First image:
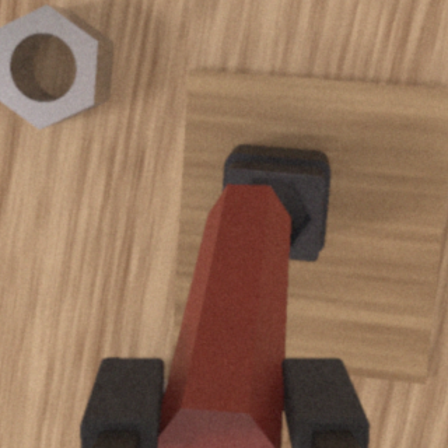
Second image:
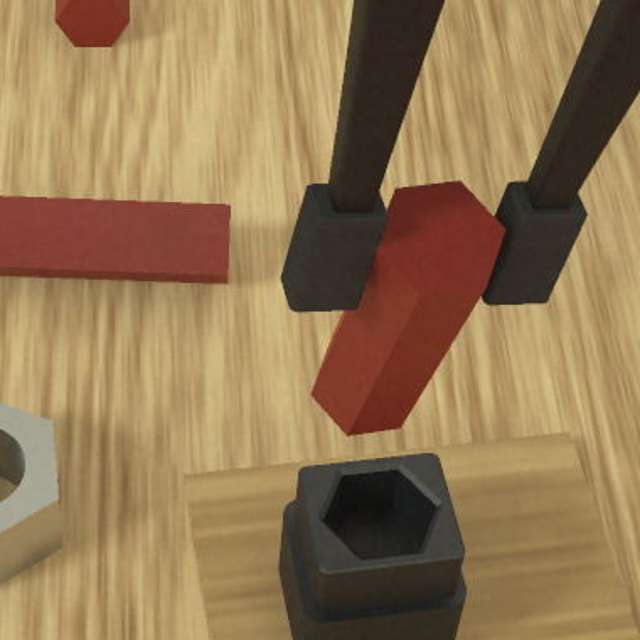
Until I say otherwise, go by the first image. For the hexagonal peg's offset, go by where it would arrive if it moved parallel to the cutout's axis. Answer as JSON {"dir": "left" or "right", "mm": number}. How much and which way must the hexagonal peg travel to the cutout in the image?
{"dir": "right", "mm": 3.7}

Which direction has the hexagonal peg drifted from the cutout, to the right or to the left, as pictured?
It has drifted to the left.

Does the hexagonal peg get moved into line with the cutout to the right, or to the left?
right

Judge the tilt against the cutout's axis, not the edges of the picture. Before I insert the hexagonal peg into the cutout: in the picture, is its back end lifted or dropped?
Dropped

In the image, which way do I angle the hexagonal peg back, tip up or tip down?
Tip down

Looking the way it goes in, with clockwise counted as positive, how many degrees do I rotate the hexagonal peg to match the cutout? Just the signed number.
+3

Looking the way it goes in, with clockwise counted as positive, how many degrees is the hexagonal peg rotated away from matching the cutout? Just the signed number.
-3

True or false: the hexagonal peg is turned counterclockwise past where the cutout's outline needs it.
True

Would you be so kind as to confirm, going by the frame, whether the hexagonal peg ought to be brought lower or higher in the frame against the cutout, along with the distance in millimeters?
Lower, 6.7 mm
